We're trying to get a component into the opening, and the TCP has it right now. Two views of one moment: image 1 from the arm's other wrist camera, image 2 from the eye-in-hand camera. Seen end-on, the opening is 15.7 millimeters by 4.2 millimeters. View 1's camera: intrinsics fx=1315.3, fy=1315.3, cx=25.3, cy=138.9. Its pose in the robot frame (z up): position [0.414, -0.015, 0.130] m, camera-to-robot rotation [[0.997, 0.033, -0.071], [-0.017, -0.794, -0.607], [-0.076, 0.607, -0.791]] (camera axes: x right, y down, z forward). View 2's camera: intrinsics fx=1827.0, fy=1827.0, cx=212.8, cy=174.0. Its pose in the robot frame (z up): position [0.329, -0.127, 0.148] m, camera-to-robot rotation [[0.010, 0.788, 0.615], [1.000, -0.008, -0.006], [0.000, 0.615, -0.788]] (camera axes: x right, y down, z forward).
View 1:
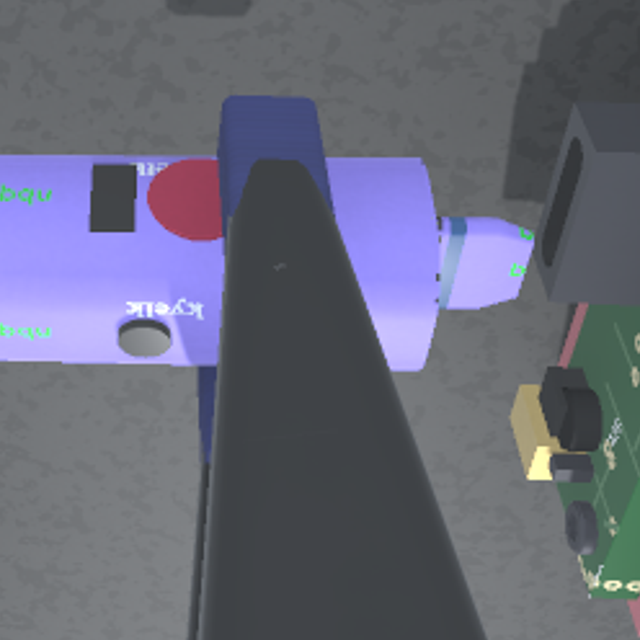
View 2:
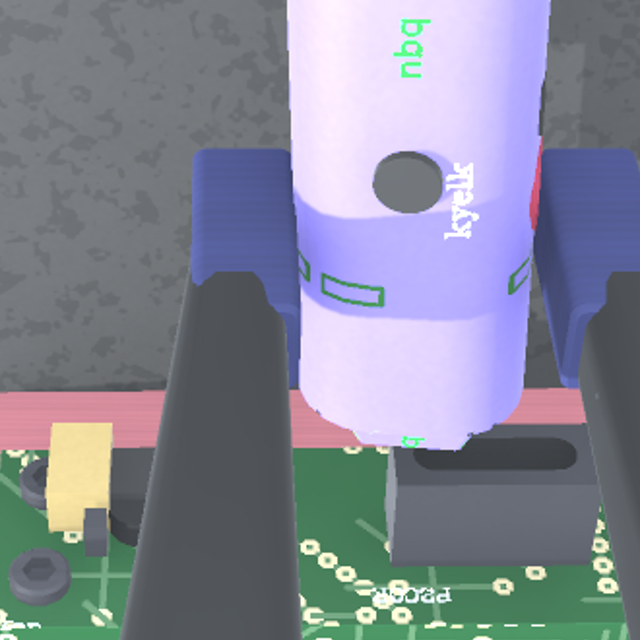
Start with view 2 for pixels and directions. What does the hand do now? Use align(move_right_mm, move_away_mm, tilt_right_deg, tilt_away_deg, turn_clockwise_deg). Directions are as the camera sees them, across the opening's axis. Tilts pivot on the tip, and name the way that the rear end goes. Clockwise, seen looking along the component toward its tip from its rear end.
align(8.1, 1.6, 2, 0, -9)
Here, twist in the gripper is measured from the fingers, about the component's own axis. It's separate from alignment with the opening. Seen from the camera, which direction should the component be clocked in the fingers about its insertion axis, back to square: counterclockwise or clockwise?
counterclockwise
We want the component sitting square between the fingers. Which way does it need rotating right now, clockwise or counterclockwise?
It needs rotating counterclockwise, by 8.8°.
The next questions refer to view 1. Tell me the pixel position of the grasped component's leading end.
[523, 265]
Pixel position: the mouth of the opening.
[561, 204]
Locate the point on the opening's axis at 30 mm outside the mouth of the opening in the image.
[258, 193]
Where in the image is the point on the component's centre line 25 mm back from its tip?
[278, 261]
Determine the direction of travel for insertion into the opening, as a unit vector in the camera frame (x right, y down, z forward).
[1.00, 0.03, -0.07]
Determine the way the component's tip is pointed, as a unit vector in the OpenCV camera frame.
[0.99, 0.01, -0.10]
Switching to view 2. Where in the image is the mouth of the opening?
[495, 453]
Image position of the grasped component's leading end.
[410, 440]
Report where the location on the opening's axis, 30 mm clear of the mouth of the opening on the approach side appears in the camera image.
[524, 211]
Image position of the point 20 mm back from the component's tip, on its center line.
[413, 281]
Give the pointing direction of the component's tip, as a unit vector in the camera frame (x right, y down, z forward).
[0.05, 0.79, 0.61]
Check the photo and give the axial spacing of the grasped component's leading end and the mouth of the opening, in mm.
2
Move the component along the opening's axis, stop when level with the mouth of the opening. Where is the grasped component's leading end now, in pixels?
[409, 455]
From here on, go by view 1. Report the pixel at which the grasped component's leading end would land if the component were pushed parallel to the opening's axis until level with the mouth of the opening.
[543, 265]
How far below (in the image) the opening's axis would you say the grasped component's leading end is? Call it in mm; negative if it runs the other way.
6
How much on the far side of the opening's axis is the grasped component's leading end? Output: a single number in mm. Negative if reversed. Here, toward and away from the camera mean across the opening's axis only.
5
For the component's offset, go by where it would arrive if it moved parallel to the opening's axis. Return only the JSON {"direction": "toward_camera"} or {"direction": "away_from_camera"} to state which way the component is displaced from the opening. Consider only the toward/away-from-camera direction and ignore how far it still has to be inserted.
{"direction": "away_from_camera"}
